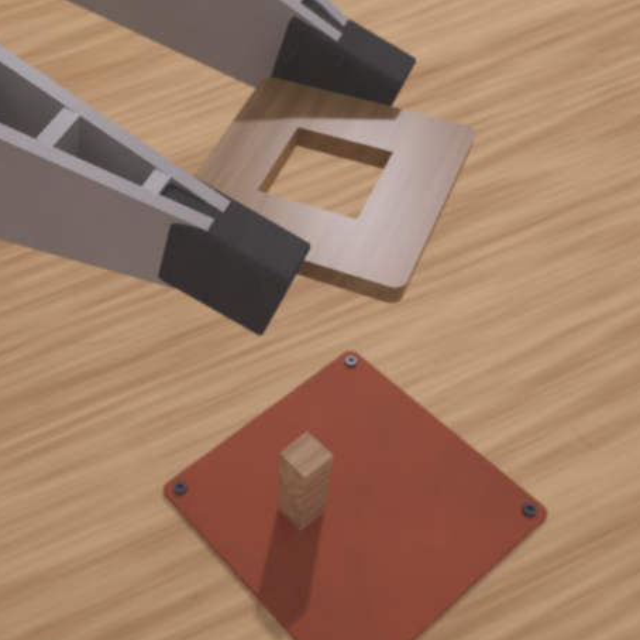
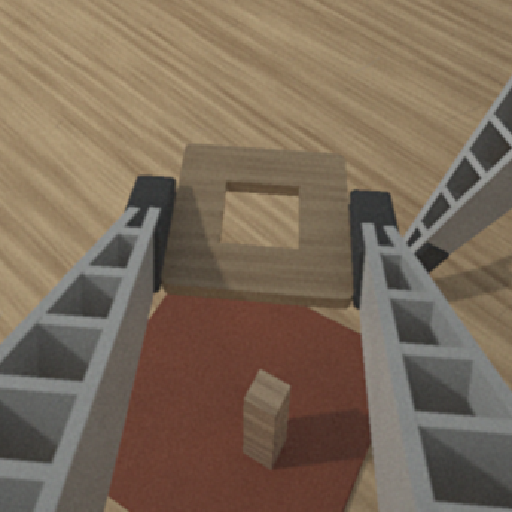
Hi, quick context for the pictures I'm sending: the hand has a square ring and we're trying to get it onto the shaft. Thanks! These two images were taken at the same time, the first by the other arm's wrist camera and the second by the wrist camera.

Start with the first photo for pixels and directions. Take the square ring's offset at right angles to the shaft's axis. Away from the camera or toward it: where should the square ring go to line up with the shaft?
Toward it
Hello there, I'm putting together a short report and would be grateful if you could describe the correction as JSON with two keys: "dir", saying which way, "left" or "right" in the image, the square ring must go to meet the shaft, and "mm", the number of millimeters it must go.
{"dir": "right", "mm": 1.1}
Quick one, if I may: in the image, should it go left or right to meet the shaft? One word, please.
right
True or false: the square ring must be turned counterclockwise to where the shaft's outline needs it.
False
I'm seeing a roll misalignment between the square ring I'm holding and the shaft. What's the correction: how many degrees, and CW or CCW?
25.0° CW
